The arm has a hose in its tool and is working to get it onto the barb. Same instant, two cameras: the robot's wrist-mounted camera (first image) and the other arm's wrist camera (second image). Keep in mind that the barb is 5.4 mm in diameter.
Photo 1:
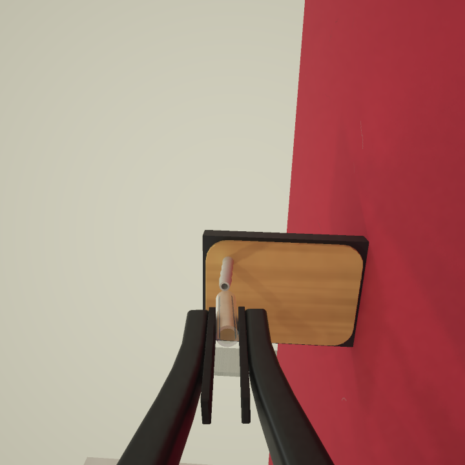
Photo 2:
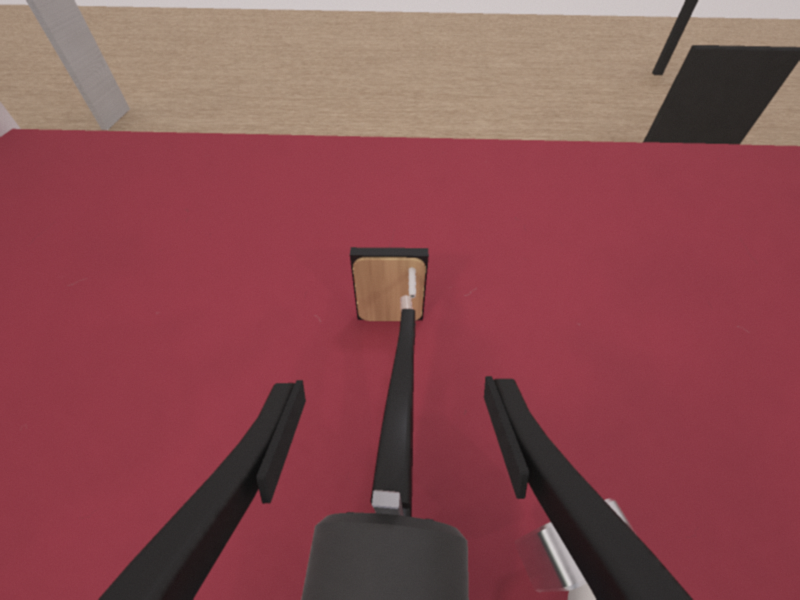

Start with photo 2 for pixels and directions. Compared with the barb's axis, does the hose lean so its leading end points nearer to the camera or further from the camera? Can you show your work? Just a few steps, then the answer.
If it were straight, the hose would be seen about 49° from end-on
It's seen about 54° from end-on
Its back end leans 54 - 49 = 5° further from the camera, so its leading end points nearer to the camera
Final answer: Nearer
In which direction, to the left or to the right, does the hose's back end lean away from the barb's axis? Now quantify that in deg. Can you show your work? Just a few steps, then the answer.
Leading end at [405, 298]
10 mm back along its center line: [406, 310]
If it were straight, that would be at [405, 309]
The difference has a component of 0.9 px to the right
At about 1.46 px/mm, that's 0.9 / 1.46 = 0.6 mm
Its back end leans asin(0.6 / 10) = 3° that way, so its leading end points to the left
Final answer: 3 degrees right
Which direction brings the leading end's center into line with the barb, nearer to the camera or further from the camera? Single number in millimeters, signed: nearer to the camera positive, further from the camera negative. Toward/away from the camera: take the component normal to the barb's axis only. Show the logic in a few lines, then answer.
Photo 2: leading end at [405, 298], barb at [412, 296]
Photo 1: leading end at [225, 299], barb at [224, 286]
Let g be the gap along the axis, d the offset away from photo 2's camera, and s the offset to the right in photo 2
s ≈ -4.8 mm
In photo 2 it looks 1.7 mm out along the axis: 0.76 g + 0.66 d + 0.01 s = 1.7
In photo 1 it looks 1.3 mm across the axis (right is positive): 0.99 d - 0.15 s = 1.3
Solving: g = 1.8 mm, d = 0.6 mm
Final answer: 0.6
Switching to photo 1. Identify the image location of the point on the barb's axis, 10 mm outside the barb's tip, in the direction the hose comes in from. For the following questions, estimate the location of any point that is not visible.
[222, 298]
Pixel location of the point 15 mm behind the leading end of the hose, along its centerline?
[226, 317]
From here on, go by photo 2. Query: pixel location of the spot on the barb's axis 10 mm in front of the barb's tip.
[412, 307]
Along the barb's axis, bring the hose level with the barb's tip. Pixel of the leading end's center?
[405, 296]
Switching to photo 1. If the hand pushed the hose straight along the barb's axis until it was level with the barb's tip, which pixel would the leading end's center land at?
[226, 297]
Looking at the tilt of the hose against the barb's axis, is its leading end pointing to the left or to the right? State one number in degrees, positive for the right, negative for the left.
-4
